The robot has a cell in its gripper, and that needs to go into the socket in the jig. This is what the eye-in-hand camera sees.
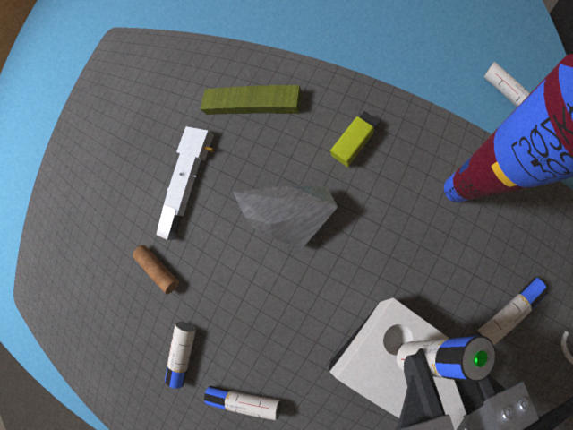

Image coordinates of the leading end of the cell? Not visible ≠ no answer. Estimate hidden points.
(410, 356)
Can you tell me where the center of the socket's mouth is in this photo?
(398, 339)
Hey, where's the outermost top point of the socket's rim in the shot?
(400, 324)
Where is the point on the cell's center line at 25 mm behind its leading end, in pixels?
(438, 358)
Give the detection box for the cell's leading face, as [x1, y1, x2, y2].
[396, 341, 424, 372]
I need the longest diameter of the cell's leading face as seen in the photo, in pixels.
31 px
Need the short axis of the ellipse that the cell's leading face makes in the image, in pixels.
27 px
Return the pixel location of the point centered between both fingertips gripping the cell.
(433, 350)
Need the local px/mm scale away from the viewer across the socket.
1.8
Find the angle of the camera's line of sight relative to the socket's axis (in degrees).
22°
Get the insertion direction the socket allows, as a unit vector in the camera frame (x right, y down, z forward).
[0.01, 0.39, 0.92]
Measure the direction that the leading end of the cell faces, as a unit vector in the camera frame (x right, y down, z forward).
[-0.02, 0.43, 0.90]
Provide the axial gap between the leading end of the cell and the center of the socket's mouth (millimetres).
12 mm
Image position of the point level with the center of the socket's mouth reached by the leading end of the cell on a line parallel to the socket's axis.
(400, 354)
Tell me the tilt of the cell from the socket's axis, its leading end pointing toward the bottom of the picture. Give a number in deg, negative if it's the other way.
3
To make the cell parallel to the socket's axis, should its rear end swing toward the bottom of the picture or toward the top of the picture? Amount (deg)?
down, 3°
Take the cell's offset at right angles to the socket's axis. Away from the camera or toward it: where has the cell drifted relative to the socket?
Away from it
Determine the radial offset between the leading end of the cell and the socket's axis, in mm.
8 mm
